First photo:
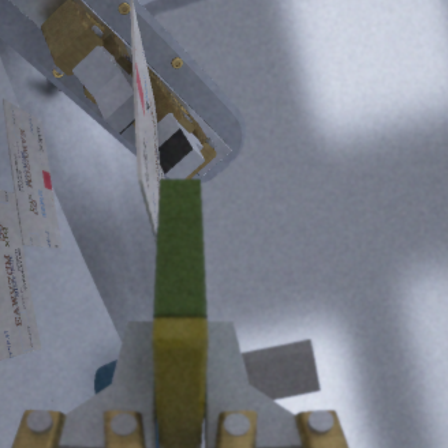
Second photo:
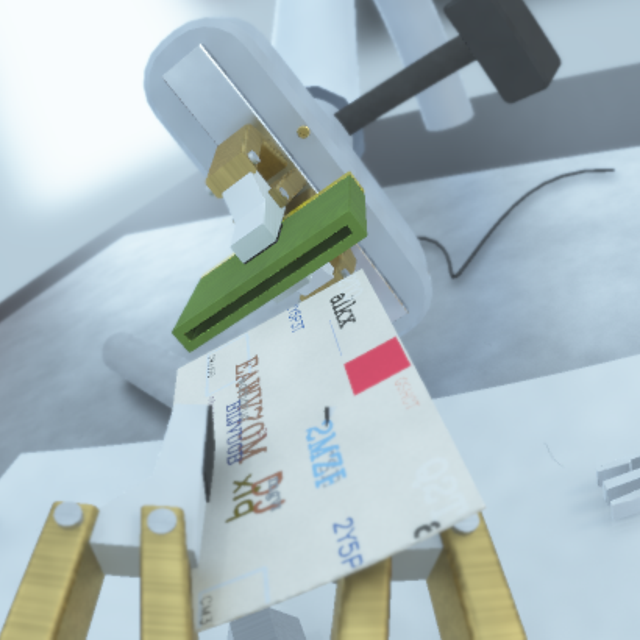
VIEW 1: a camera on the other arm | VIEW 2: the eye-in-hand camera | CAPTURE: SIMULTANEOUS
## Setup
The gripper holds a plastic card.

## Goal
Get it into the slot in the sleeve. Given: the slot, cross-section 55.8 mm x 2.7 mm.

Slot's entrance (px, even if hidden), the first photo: [180, 284]
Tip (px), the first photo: [160, 254]
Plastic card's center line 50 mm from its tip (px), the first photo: [150, 126]
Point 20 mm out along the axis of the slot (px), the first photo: [180, 229]
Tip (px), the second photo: [268, 321]
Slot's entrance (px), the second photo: [264, 286]
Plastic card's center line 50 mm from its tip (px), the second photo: [285, 440]
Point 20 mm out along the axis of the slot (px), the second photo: [253, 322]
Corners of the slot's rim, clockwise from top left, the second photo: [184, 334], [346, 225], [353, 233], [190, 341]
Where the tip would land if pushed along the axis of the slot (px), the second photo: [273, 302]
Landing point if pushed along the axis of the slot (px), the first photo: [159, 286]
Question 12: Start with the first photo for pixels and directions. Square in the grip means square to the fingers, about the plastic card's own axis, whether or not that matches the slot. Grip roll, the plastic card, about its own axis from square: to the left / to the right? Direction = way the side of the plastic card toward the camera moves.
Right
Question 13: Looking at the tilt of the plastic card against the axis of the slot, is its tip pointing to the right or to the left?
Right
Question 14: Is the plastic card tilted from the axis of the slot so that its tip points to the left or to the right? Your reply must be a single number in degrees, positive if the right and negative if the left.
5
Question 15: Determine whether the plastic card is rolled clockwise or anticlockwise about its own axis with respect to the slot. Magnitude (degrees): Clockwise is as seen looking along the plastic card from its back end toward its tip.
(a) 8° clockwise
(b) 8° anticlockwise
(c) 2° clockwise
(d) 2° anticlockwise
a
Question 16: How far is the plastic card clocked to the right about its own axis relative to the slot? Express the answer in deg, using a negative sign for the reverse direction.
-8
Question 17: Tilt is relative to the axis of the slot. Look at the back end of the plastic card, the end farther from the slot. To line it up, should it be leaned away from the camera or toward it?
Away
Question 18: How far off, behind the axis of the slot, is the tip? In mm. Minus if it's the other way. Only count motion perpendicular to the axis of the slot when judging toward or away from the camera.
0.8
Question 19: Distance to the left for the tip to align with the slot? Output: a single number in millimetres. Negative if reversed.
-5.0
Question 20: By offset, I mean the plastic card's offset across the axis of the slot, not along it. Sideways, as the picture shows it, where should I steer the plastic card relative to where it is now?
Further right
